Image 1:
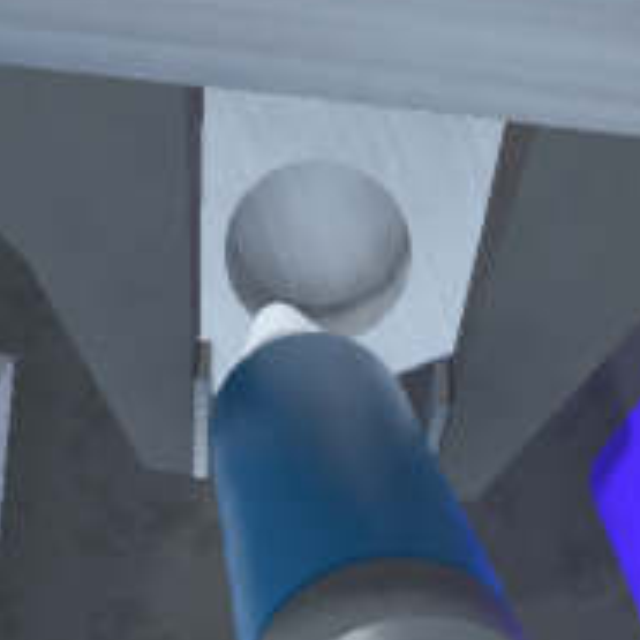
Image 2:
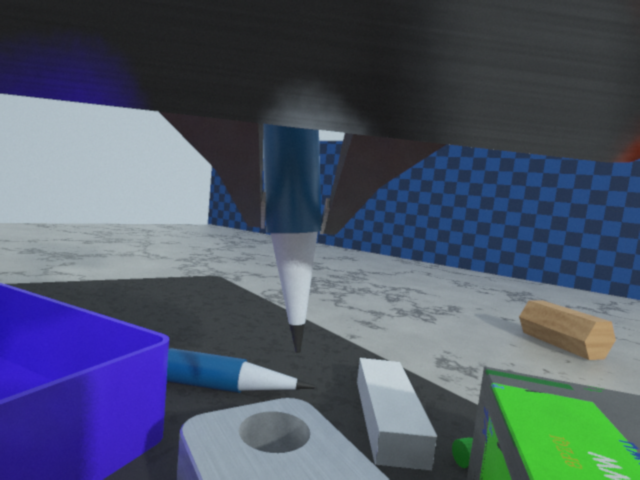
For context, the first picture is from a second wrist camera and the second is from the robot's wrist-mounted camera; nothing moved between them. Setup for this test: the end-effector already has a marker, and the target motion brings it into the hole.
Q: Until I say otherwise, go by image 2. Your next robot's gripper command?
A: Tilt the marker's tail end 7° right, pivoting on its leading end. Move the marker 0.54 cm left. Then slide it straight in.

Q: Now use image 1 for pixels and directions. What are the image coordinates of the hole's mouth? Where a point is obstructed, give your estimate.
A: [318, 254]

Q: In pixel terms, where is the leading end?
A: [270, 300]

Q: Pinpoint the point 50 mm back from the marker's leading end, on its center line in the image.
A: [321, 464]

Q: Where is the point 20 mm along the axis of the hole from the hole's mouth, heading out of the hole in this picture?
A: [316, 292]

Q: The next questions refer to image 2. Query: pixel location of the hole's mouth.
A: [274, 430]

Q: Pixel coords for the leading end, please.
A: [298, 351]

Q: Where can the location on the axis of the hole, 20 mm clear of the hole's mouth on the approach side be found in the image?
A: [280, 376]

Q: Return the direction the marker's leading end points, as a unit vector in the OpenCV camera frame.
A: [0.03, 0.99, 0.11]

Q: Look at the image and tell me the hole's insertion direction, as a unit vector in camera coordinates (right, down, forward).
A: [-0.10, 0.99, 0.11]

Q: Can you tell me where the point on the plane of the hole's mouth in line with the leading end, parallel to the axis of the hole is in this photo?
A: [289, 432]

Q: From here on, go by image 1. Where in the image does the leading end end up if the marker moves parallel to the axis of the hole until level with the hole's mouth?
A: [279, 243]

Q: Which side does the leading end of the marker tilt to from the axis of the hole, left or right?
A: left

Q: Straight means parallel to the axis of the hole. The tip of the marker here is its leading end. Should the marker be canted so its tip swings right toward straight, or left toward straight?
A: Right
